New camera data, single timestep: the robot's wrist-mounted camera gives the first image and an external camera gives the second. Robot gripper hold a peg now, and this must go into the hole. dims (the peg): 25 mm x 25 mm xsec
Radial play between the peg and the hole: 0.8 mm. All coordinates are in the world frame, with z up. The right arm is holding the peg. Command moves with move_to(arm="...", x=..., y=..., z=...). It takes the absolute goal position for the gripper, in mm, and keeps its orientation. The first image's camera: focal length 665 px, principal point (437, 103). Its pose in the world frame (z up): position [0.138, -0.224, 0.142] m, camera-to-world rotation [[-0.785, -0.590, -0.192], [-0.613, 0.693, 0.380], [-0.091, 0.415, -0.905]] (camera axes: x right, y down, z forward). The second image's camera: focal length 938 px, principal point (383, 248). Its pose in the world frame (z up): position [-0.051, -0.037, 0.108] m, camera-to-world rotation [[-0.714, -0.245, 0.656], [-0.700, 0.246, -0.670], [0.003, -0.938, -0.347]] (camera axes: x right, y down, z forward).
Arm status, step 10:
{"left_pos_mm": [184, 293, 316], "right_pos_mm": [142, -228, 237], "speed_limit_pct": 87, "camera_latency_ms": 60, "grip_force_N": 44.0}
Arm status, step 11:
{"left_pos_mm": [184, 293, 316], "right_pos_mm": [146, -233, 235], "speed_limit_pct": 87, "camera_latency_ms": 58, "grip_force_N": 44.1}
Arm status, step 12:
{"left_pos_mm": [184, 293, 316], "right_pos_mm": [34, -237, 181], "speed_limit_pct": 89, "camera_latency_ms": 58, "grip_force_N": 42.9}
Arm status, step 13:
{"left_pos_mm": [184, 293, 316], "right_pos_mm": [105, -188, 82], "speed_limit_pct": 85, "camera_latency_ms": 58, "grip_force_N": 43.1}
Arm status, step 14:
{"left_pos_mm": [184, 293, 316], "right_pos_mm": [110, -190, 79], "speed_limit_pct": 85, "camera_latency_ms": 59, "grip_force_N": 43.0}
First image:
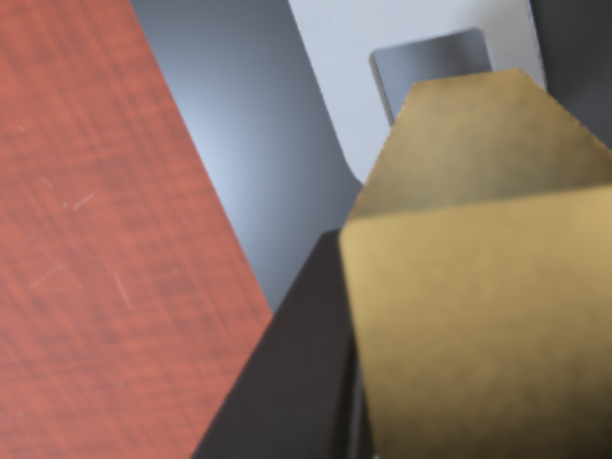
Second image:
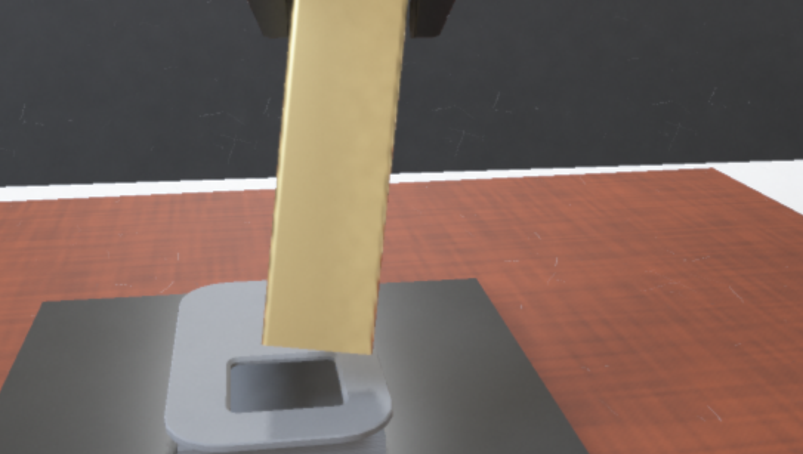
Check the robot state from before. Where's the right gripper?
[110, -190, 79]
